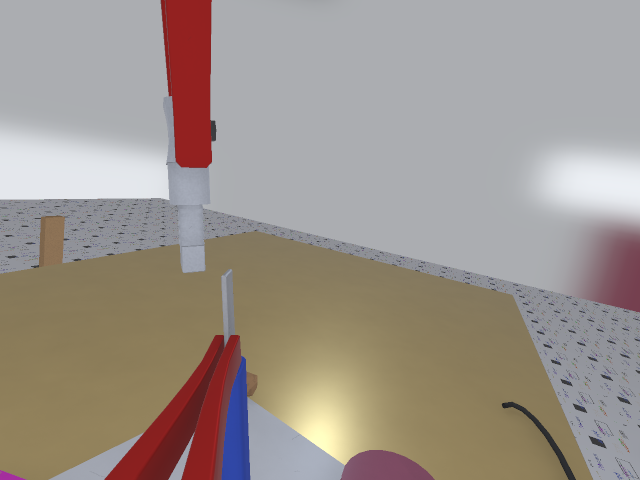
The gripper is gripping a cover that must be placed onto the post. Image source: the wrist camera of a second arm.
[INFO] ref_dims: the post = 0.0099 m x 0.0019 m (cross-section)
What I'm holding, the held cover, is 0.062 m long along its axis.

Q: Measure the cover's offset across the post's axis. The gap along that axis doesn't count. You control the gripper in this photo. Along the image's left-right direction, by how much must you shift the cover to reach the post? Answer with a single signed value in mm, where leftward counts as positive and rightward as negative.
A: -12.5 mm

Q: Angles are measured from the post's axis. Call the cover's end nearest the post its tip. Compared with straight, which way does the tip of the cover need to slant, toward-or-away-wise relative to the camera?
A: Away from the camera

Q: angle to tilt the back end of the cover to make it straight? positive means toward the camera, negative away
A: +2°

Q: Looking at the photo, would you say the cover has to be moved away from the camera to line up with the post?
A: No
